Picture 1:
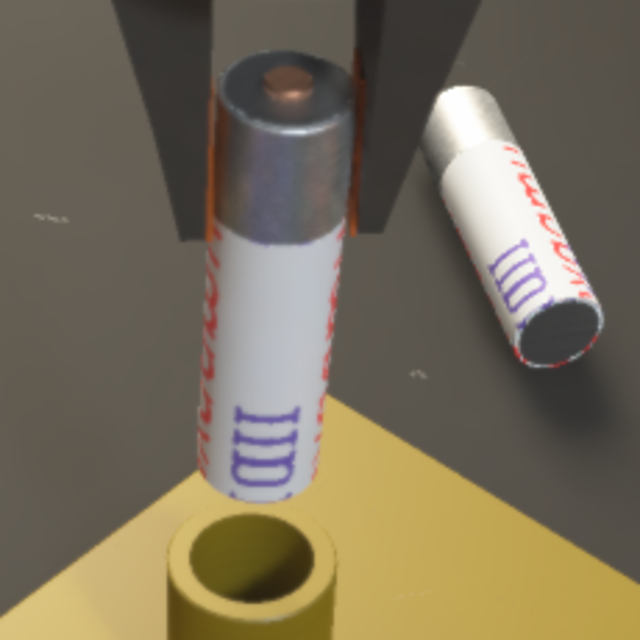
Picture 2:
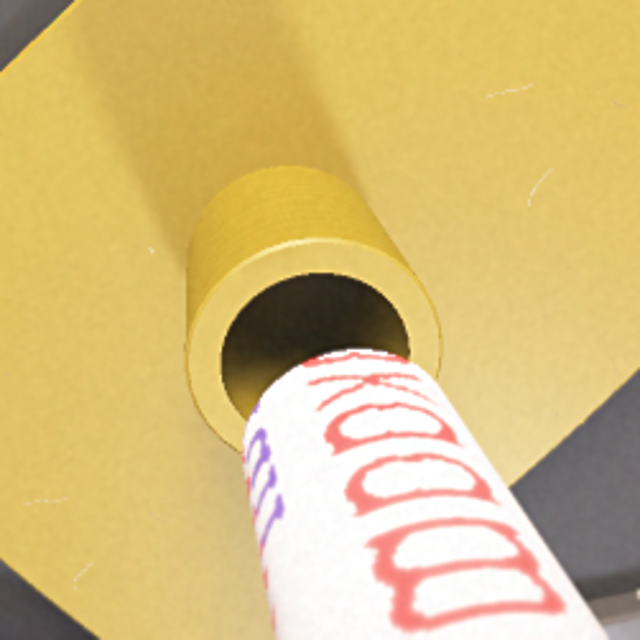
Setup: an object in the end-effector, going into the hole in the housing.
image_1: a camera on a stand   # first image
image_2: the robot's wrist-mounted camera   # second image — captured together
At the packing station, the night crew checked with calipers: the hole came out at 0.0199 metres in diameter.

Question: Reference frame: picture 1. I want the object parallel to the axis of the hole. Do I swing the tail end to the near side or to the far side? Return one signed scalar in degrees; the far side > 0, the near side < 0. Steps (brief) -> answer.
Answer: If it were straight, the object would be seen about 47° from end-on
It's seen about 47° from end-on
Its tail end leans 47 - 47 = 0°
Final answer: 0
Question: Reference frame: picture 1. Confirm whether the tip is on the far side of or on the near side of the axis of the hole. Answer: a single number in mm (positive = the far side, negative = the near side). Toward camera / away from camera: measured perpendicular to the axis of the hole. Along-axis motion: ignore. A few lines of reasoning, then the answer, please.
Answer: Picture 1: tip at [257, 462], hole at [251, 557]
Picture 2: tip at [348, 444], hole at [316, 361]
Let g be the gap along the axis, d the offset away from picture 1's camera, and s the offset to the right in picture 1
s ≈ 0.4 mm
In picture 1 it looks 14.3 mm out along the axis: 0.7 g + 0.71 d = 14.3
In picture 2 it looks 7.9 mm out along the axis: 0.41 g - 0.84 d + 0.34 s = 7.9
Solving: g = 19.9 mm, d = 0.5 mm
Final answer: 0.5
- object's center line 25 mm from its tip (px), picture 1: [267, 332]
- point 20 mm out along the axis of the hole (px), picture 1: [254, 464]
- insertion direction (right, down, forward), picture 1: [0.00, 0.61, 0.79]
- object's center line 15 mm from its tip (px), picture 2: [385, 535]
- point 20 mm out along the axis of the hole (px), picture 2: [342, 450]
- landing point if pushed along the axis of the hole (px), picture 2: [320, 356]
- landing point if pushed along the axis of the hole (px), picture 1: [254, 555]
